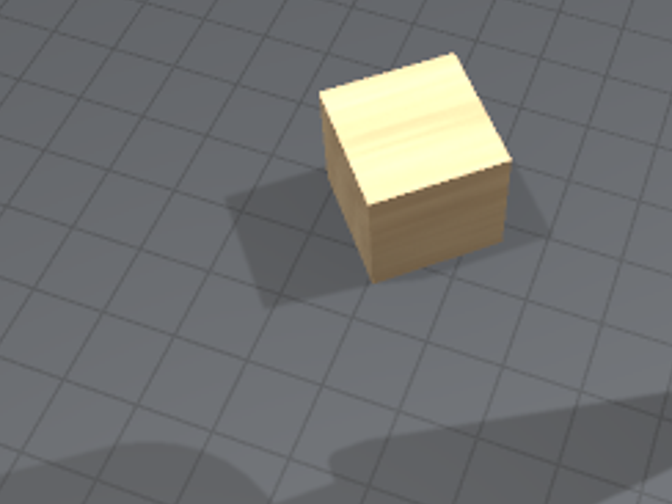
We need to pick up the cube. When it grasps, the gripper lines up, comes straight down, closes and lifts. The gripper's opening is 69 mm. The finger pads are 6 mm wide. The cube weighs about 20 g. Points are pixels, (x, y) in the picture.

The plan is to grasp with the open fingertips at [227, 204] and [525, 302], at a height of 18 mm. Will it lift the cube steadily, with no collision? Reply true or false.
false
